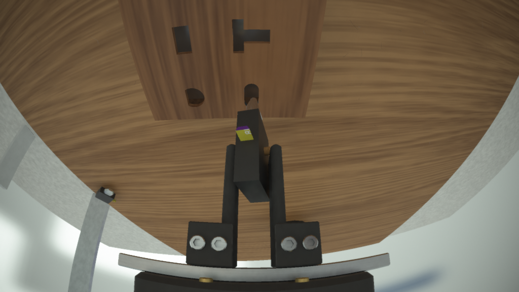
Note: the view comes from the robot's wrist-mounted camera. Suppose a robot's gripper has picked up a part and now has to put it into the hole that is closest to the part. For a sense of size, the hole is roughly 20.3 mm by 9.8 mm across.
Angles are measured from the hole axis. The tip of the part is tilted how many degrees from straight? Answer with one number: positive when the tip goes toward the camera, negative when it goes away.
+9°
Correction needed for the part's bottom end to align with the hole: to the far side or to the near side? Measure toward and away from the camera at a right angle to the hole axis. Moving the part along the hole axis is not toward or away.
Far side
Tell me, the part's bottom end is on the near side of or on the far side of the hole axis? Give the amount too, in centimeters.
Near side, 0.6 cm
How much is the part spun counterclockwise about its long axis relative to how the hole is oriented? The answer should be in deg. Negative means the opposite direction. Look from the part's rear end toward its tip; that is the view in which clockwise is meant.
13
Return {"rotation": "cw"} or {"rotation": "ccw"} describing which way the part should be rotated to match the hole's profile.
{"rotation": "cw"}
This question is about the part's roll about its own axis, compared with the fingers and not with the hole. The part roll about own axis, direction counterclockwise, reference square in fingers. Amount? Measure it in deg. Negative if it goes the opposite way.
13
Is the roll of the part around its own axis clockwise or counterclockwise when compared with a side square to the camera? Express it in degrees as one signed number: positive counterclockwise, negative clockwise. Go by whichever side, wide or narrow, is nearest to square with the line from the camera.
13
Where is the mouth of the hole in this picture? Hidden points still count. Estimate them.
(251, 96)
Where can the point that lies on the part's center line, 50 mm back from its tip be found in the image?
(254, 178)
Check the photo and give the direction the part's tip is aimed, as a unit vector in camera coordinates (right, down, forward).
[-0.01, -0.85, 0.53]
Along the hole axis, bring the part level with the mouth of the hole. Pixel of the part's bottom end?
(254, 89)
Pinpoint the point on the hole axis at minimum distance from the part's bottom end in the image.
(251, 109)
